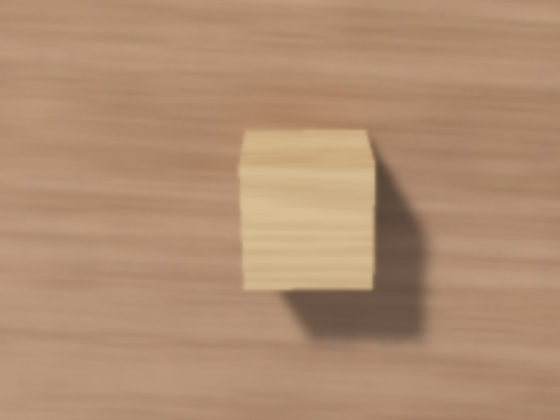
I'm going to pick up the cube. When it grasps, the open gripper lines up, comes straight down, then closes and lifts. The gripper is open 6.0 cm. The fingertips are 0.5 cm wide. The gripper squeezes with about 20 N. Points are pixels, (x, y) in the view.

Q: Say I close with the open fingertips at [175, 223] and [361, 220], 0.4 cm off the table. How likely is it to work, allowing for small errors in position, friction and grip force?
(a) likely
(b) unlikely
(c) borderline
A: c
